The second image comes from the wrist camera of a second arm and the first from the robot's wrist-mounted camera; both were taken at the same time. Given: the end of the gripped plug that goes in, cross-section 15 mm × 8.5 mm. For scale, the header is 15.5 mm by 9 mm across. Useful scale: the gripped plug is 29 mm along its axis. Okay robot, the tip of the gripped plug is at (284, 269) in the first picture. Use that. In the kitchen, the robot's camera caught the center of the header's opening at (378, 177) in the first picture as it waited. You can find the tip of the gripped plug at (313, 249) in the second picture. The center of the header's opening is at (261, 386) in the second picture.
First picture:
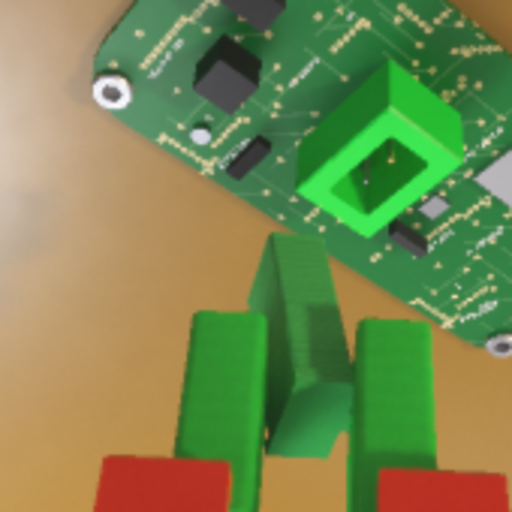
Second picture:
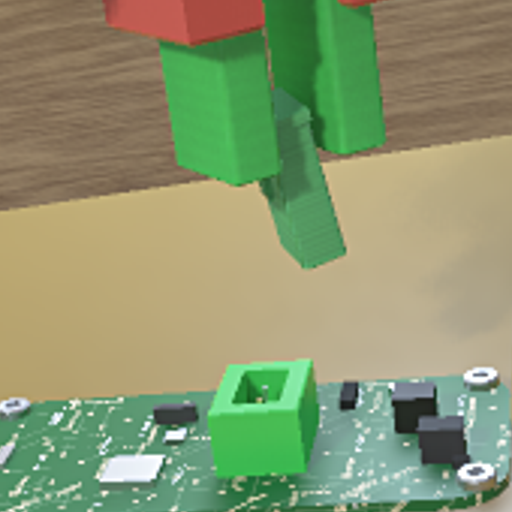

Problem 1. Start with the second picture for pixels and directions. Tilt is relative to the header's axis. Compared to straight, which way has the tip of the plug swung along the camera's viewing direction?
Away from the camera
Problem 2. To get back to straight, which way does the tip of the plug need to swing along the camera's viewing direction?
Toward the camera
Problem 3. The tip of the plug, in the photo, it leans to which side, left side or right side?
right
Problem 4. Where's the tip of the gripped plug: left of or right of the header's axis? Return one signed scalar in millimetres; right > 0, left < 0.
+13
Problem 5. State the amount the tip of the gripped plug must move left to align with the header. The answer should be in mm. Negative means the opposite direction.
+13
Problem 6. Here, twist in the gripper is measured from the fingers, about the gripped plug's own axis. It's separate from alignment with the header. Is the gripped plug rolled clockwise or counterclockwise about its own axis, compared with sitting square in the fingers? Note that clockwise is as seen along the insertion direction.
Clockwise
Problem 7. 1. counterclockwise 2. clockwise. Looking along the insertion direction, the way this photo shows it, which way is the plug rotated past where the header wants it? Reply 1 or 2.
1
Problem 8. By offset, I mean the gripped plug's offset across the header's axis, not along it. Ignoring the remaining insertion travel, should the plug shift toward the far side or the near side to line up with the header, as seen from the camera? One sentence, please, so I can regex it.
It should shift toward the near side.
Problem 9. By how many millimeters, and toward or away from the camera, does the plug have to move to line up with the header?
6 mm toward the camera.
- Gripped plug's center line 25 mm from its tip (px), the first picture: (308, 399)
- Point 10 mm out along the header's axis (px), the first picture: (378, 219)
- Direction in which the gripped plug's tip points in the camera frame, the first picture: [-0.14, -0.77, 0.62]
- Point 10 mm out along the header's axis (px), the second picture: (253, 335)
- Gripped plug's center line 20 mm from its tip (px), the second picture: (284, 151)
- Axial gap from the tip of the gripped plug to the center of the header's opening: 23 mm
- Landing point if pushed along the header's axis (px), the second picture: (328, 364)
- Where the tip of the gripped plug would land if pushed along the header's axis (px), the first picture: (291, 169)
